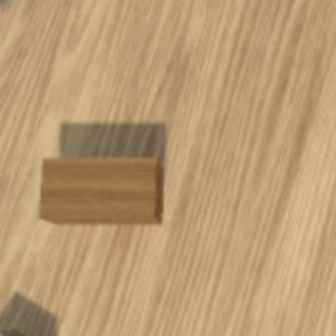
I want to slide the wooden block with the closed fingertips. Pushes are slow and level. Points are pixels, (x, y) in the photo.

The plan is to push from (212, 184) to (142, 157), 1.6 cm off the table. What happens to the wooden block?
It slides, and turns counterclockwise by about 15° (seen from above).
